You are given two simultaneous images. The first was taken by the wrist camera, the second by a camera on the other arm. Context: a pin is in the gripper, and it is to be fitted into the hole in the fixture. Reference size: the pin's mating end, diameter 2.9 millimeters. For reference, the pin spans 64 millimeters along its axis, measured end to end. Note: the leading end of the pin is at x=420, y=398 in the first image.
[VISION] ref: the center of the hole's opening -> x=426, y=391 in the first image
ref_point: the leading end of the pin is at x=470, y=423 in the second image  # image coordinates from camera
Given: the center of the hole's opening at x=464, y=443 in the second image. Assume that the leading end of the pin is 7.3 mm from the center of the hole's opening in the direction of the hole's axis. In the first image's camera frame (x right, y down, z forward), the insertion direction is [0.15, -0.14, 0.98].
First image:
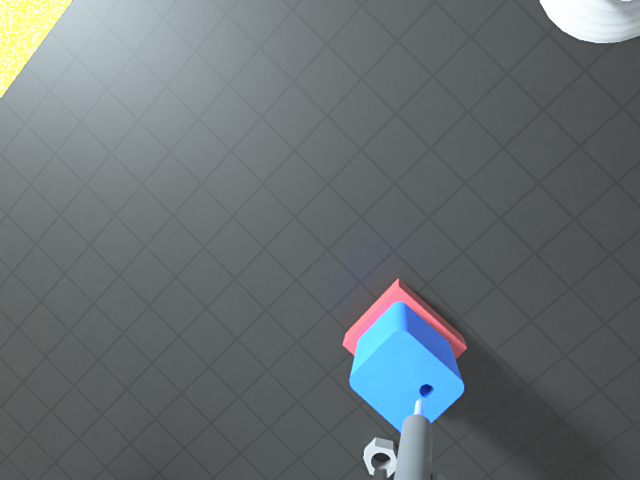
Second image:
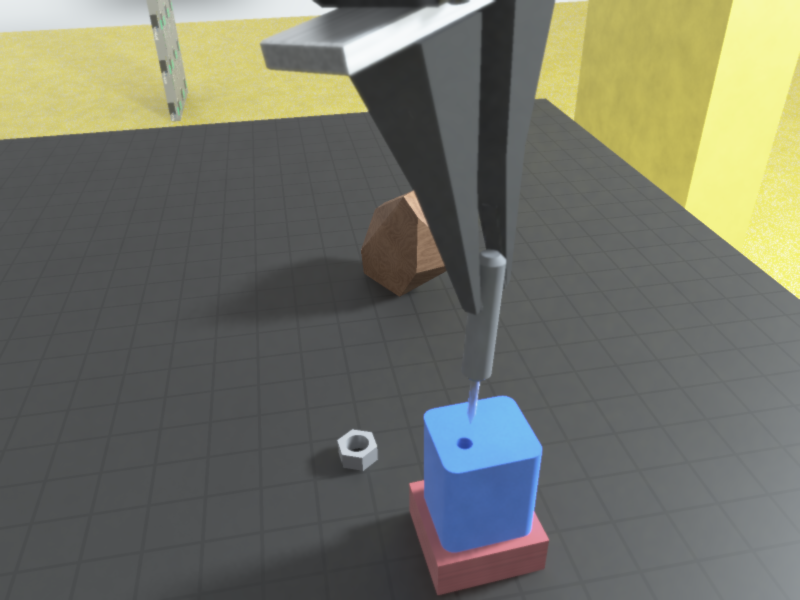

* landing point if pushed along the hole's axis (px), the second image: x=469, y=439
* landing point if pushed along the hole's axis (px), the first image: x=419, y=389
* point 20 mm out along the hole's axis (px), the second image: x=466, y=399

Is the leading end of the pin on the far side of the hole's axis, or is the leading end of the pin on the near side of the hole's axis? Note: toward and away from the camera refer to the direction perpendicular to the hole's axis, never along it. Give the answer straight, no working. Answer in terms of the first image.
near side

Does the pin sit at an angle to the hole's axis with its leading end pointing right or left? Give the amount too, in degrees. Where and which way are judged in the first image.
5° right

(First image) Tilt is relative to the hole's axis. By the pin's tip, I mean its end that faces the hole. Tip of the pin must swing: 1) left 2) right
1
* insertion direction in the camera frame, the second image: [0.02, 0.84, 0.55]
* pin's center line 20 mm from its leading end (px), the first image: x=417, y=425
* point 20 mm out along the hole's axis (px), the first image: x=430, y=417

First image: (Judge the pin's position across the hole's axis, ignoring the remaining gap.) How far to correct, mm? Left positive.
-2.7 mm

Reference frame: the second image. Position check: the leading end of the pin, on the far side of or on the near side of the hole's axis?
far side

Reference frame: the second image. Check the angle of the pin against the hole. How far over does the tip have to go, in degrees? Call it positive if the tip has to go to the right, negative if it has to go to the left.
+3°

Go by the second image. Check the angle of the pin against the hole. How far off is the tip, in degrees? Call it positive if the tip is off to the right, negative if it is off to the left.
-3°

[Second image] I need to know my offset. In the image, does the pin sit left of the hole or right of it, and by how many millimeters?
Right of it, 1.6 mm

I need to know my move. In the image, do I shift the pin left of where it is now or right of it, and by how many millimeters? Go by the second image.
Left of it, 1.6 mm
